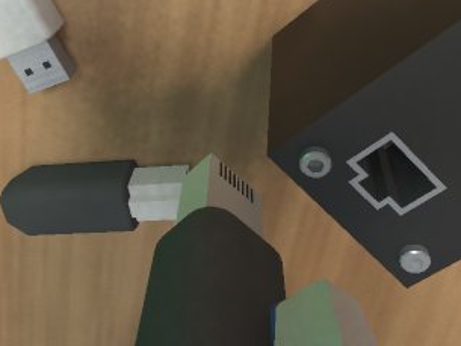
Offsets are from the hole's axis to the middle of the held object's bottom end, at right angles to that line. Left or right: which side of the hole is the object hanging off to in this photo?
left
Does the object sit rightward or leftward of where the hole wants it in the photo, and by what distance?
Leftward, 28 mm
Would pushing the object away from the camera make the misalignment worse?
Yes
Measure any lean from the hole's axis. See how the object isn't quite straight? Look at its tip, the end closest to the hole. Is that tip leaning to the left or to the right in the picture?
Left
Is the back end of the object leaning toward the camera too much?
Yes
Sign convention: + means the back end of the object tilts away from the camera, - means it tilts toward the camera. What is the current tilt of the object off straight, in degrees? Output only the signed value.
-4
